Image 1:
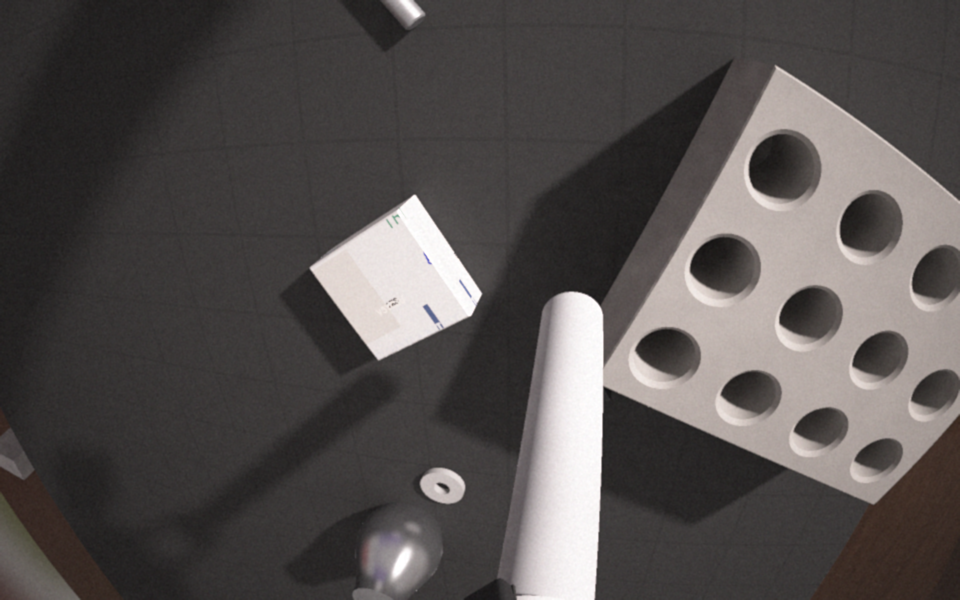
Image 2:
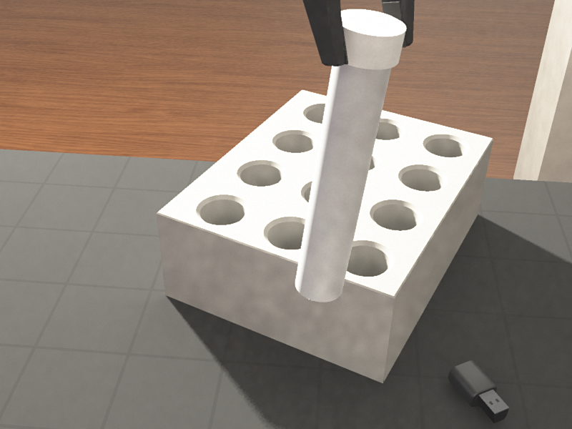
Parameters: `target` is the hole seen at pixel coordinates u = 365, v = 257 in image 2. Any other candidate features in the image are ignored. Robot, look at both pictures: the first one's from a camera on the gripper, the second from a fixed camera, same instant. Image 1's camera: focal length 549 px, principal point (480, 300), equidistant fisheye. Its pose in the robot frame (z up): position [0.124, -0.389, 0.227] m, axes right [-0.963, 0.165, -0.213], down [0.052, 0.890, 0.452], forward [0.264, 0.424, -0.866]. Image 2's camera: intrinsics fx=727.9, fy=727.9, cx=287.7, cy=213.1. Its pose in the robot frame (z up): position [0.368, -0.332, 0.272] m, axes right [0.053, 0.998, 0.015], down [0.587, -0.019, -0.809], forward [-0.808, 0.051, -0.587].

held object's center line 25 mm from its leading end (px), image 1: (568, 365)
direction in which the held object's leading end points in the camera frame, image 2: [-0.12, 0.82, 0.56]
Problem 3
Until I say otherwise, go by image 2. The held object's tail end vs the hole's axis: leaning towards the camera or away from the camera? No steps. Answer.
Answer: away
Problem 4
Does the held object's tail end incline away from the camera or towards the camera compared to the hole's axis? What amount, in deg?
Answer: 2° away
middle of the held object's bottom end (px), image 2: (318, 287)
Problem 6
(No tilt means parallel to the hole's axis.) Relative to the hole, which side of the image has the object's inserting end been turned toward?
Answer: Left
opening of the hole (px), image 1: (665, 358)
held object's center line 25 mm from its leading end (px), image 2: (327, 240)
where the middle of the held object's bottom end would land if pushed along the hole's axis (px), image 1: (574, 302)
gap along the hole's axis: 10.1 mm
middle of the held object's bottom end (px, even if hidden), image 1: (572, 316)
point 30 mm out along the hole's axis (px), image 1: (671, 410)
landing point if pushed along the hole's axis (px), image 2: (317, 305)
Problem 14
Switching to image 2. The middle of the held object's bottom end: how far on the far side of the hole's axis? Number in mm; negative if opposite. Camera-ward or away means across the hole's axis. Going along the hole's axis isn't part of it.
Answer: -34.7
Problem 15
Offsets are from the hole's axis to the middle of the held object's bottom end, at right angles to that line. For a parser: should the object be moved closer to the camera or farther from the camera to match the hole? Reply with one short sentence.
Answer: It should be moved farther from the camera.
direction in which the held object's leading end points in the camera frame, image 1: [0.18, -0.55, 0.82]
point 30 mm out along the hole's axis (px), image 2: (370, 204)
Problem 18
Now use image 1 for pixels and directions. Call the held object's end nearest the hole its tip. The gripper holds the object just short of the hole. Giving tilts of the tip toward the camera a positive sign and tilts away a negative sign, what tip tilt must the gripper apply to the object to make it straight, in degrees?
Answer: -6°
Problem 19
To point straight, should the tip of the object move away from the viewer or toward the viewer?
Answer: away
